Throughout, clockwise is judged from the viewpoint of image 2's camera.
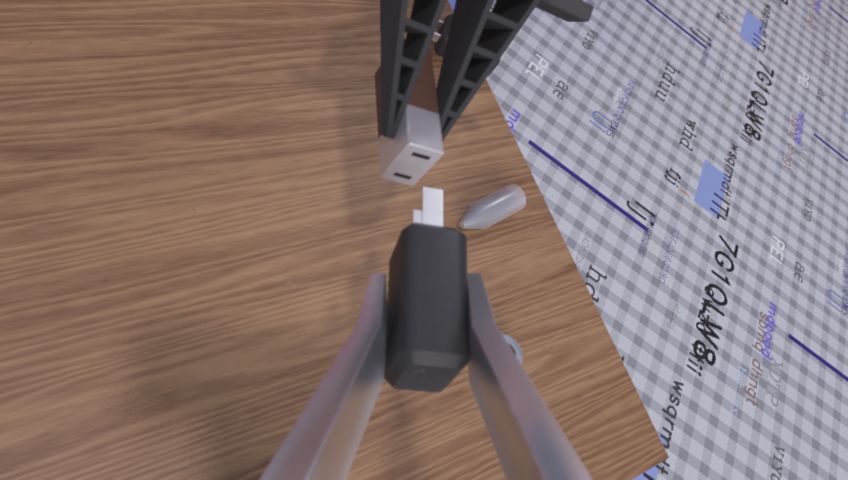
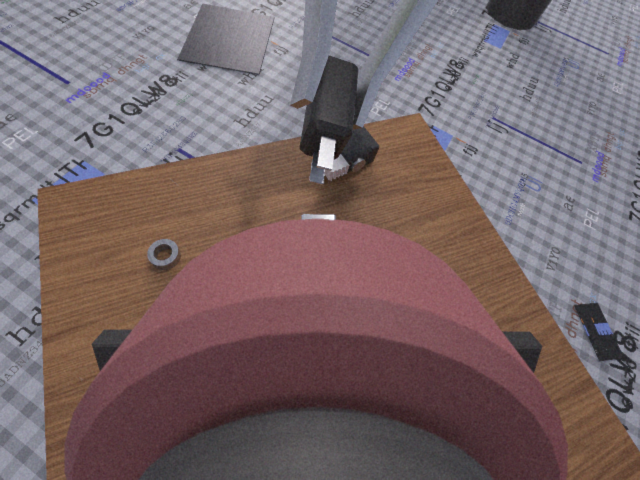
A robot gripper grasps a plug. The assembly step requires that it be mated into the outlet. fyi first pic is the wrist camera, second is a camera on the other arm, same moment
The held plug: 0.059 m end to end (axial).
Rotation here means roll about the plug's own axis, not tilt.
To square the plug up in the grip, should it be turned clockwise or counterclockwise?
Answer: clockwise
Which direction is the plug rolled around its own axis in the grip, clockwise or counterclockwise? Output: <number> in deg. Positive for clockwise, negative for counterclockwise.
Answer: -14
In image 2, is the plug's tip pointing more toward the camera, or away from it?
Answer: toward
